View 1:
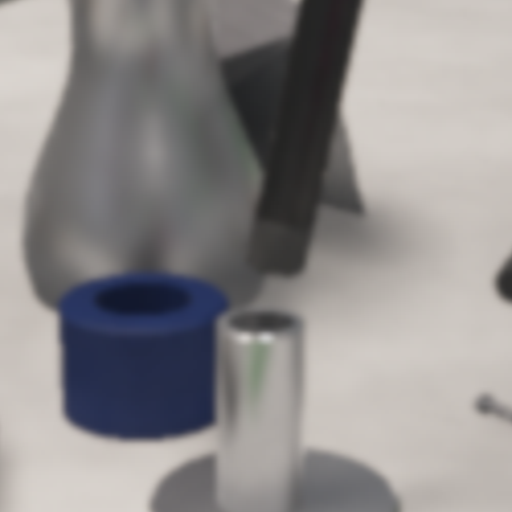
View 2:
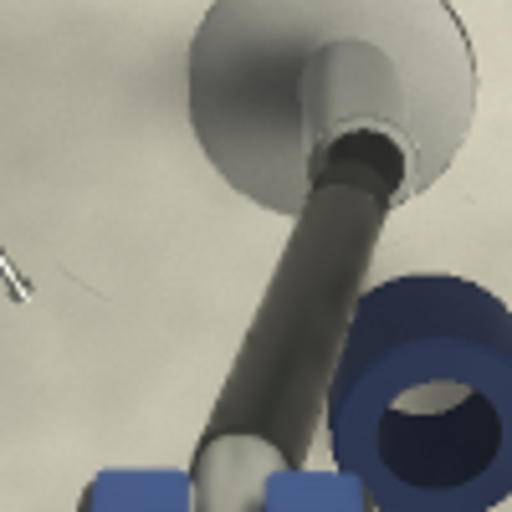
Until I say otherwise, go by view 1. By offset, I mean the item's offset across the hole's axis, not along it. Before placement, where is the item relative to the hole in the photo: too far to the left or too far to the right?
It's too far to the right.

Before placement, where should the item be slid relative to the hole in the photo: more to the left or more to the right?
It should be slid more to the left.

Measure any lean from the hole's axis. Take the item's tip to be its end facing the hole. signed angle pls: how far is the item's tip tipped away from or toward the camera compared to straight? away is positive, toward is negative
-2°

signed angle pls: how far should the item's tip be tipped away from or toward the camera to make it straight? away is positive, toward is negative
+2°

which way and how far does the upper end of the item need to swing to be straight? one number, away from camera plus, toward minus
-2°

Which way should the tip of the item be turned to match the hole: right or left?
Right

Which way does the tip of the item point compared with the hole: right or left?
Left
